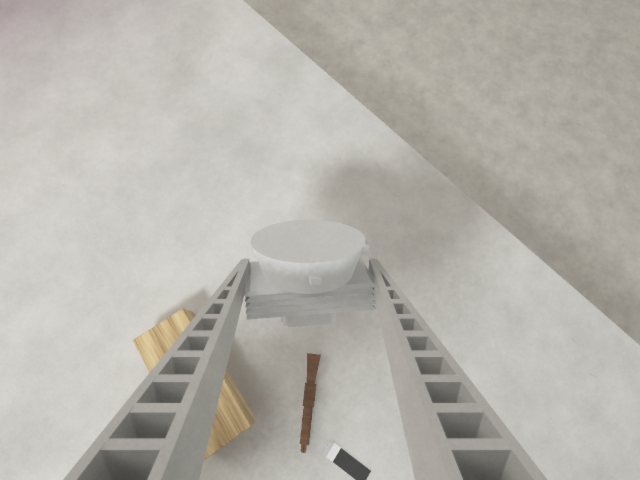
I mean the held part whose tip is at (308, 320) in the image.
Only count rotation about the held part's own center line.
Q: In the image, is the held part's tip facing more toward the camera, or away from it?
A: away
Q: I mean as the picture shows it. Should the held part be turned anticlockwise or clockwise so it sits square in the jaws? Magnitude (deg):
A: 8 deg clockwise
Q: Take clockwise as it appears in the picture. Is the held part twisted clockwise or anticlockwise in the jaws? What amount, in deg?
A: 8 deg anticlockwise
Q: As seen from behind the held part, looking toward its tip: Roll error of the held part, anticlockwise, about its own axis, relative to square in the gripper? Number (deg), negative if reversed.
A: 8
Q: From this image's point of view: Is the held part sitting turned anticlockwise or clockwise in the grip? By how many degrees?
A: 8 deg anticlockwise
